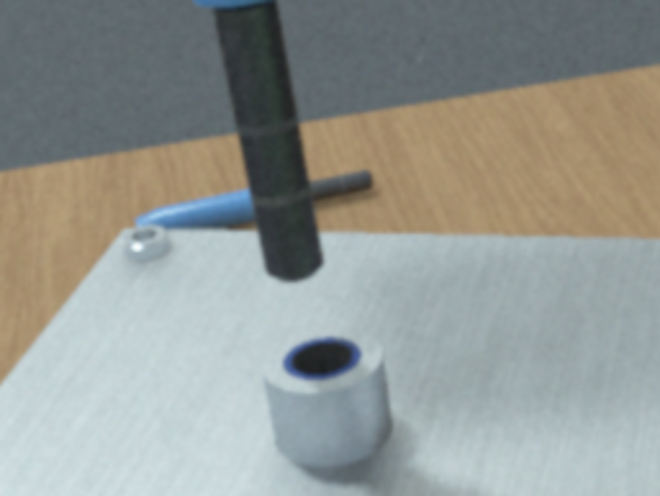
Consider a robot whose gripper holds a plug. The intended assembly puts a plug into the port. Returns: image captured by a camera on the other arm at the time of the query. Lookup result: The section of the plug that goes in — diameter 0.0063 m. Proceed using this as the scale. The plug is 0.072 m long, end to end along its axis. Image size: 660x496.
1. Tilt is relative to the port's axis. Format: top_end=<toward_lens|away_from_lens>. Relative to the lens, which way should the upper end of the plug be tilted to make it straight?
top_end=toward_lens
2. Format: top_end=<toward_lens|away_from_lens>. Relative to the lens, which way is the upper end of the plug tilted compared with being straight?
top_end=away_from_lens
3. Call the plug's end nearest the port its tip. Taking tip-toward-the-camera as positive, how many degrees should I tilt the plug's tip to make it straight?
-5 degrees
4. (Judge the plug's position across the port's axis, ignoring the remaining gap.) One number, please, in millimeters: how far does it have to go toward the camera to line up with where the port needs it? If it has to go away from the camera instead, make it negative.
+1 mm
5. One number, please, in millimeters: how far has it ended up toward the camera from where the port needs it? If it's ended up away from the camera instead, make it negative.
-1 mm
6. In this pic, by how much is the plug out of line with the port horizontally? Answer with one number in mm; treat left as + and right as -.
+1 mm
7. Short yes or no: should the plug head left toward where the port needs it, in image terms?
No
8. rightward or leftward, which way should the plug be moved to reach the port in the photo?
rightward
